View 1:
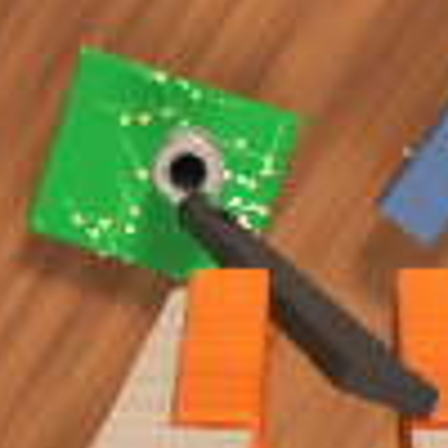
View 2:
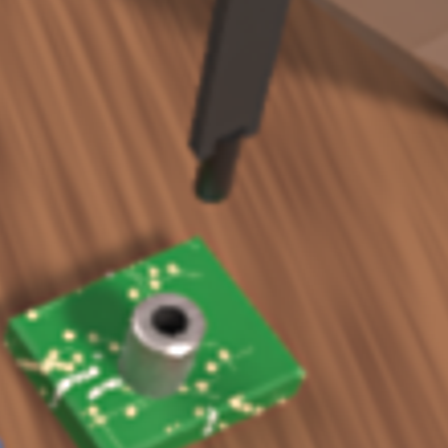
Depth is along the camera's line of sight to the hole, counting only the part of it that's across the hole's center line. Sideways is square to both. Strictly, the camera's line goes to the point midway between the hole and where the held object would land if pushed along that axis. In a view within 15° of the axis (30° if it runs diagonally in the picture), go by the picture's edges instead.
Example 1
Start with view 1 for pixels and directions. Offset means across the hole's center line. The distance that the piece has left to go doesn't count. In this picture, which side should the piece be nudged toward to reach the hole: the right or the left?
It should be nudged toward the left.
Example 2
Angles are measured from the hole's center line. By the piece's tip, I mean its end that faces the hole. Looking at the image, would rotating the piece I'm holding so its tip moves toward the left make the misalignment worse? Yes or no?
Yes
